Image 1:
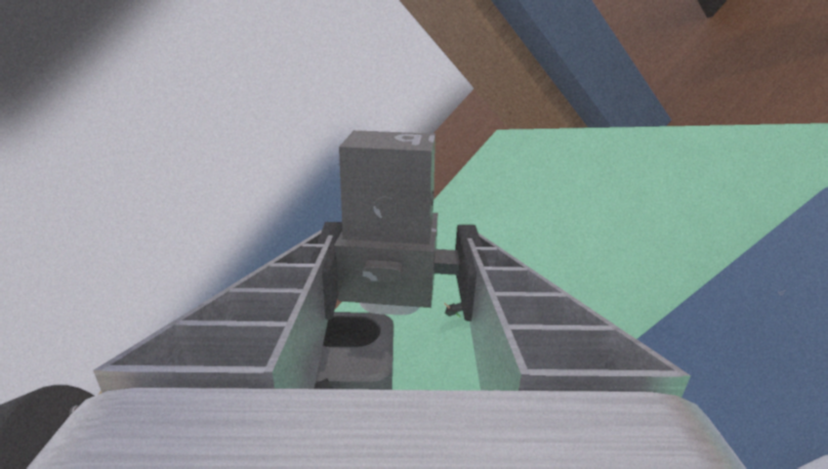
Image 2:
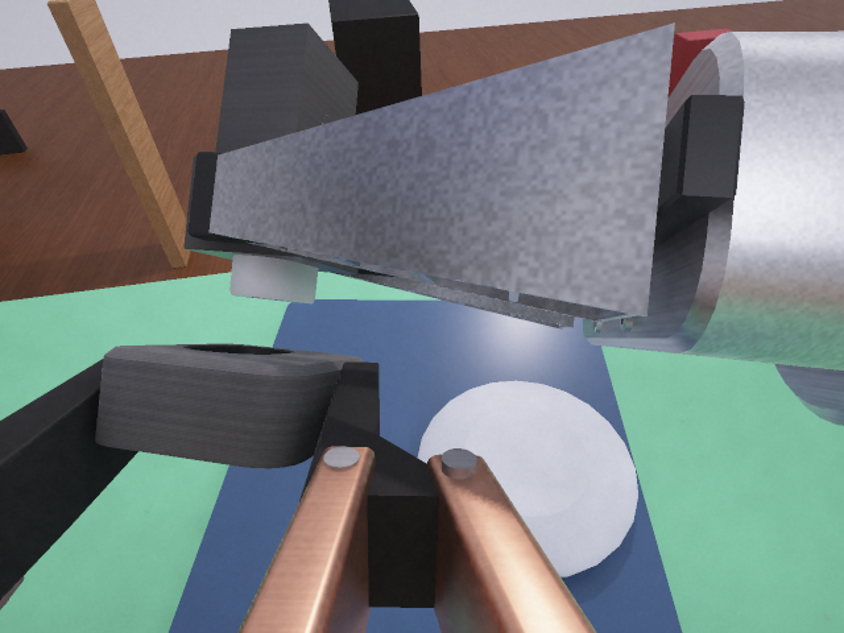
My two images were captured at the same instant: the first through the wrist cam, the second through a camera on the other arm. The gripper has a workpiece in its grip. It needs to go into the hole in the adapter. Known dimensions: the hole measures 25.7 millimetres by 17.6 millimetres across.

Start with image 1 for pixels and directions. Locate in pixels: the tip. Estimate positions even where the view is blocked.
x=390, y=301
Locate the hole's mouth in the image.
x=345, y=330
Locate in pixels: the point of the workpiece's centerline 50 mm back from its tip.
x=389, y=172
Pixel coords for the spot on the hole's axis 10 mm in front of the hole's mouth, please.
x=344, y=308
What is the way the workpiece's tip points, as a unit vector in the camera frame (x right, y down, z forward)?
[-0.02, 0.89, 0.45]
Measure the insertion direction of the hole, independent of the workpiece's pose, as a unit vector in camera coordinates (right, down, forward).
[-0.03, 0.90, 0.44]
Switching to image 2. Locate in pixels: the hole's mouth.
x=242, y=349
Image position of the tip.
x=274, y=299
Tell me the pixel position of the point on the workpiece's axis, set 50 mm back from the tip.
x=295, y=100
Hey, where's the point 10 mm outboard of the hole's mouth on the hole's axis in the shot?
x=246, y=302
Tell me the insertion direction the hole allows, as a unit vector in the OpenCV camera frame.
[-0.09, 1.00, -0.02]
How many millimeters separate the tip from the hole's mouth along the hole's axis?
11.7 mm
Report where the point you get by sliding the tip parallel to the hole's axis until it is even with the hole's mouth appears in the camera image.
x=269, y=346
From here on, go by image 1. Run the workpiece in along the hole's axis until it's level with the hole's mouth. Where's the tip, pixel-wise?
x=390, y=327
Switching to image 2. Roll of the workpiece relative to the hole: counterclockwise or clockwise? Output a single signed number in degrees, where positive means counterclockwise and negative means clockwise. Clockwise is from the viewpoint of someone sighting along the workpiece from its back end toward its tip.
-6
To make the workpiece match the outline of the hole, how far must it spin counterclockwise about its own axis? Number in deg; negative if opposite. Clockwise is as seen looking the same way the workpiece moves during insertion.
6
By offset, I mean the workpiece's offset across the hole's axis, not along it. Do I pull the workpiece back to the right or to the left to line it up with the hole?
left
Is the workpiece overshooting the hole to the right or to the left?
right
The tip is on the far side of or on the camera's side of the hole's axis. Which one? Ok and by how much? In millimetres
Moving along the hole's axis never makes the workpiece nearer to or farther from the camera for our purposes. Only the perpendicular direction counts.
far side, 16.0 mm
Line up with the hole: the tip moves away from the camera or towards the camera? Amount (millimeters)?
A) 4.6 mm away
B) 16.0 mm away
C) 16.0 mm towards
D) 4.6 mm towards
C
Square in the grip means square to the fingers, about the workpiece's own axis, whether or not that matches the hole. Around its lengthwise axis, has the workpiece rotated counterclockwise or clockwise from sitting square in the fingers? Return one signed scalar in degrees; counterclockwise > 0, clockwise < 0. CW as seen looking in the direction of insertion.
-6
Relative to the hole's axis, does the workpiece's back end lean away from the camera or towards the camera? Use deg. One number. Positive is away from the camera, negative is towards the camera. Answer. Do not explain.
-1
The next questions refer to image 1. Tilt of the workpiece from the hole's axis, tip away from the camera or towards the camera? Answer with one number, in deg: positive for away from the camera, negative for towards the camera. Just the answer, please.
1
